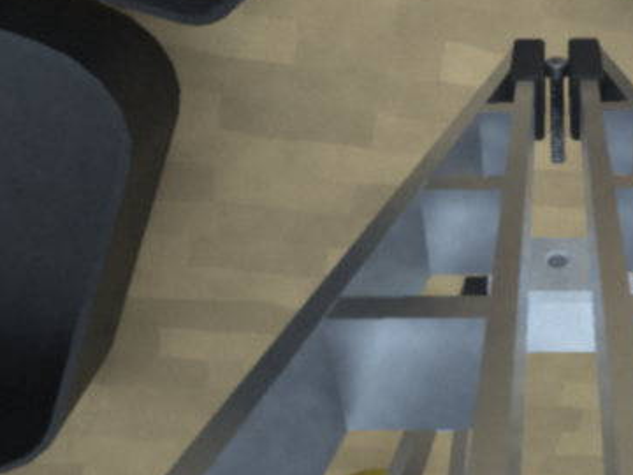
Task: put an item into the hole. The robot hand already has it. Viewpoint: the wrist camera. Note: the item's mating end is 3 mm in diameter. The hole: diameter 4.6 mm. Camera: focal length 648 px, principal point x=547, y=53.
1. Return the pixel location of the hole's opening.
x=557, y=259
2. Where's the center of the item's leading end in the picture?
x=558, y=161
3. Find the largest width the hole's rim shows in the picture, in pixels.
20 px
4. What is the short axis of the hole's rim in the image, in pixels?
14 px
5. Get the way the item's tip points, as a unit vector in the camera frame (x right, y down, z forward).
[0.02, 0.91, 0.41]
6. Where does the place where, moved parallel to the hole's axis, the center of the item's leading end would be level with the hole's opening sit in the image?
x=559, y=270
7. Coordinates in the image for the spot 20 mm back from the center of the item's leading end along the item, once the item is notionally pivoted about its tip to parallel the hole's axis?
x=556, y=72
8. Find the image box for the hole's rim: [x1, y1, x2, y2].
[547, 252, 567, 266]
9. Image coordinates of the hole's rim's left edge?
x=547, y=259
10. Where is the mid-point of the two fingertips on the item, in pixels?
x=556, y=67
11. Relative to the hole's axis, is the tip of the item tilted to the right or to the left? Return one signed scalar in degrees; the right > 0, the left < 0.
0
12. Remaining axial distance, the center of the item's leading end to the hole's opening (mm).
28.9 mm
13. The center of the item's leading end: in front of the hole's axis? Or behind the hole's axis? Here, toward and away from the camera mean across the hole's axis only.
in front
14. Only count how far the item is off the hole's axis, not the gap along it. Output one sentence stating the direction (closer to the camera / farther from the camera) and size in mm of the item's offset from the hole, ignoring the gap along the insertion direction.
The item is 3.8 mm closer to the camera.
